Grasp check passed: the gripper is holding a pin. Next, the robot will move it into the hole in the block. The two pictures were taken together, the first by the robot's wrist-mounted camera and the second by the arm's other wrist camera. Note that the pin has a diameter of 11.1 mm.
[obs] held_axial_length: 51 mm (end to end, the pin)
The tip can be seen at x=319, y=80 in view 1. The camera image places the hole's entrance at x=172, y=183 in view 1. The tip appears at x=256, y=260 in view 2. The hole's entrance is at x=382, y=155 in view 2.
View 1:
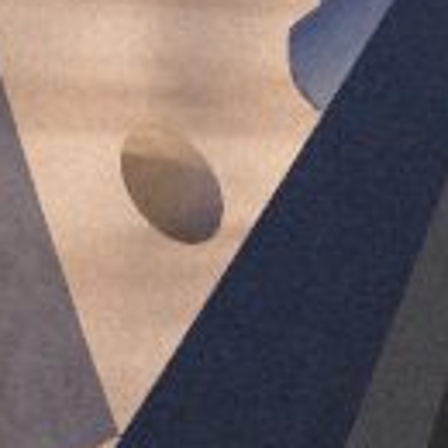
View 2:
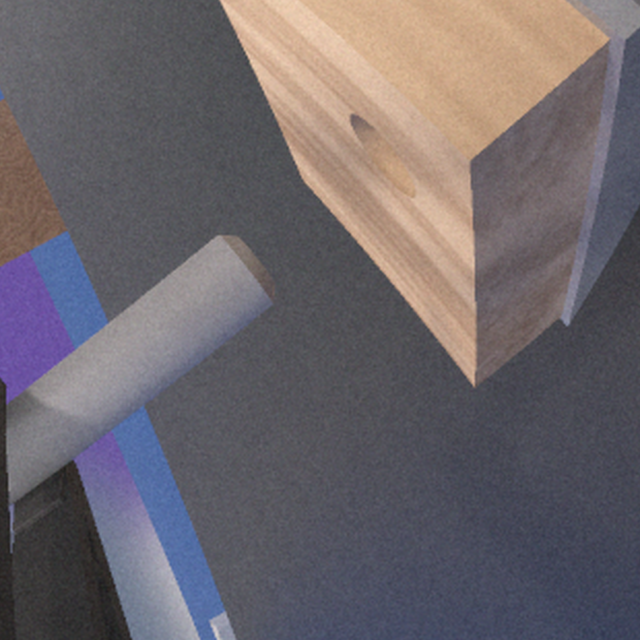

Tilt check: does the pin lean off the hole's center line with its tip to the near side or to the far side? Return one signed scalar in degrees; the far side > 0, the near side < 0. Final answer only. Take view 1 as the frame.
0
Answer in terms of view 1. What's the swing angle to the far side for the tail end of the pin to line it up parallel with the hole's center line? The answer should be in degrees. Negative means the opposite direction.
0
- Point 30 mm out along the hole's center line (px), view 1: x=389, y=37
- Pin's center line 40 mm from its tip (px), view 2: x=15, y=450
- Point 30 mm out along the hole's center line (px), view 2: x=201, y=300
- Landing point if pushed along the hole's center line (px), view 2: x=383, y=158
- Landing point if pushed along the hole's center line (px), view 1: x=170, y=180
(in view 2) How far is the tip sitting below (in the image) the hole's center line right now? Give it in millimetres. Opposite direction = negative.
0
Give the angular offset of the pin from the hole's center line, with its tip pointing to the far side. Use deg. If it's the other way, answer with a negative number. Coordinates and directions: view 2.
0
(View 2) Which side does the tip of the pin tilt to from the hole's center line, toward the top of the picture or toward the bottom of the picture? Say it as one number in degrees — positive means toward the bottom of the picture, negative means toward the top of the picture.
-1
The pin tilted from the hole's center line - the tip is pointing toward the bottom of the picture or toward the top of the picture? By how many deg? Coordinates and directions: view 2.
Up, 1°
